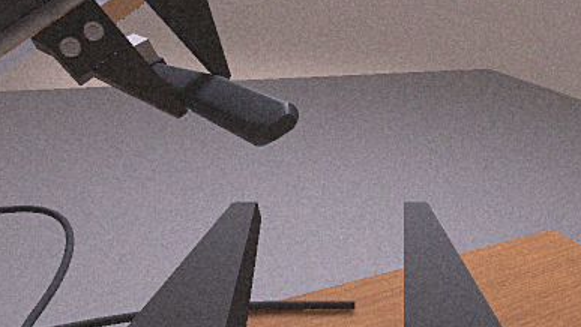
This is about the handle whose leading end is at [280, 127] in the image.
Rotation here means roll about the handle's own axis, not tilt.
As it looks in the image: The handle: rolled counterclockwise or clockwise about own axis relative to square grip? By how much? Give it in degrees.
clockwise, 8°
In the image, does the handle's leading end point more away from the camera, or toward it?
toward
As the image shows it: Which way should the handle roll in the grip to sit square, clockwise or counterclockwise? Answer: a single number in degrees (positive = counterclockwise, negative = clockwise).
8
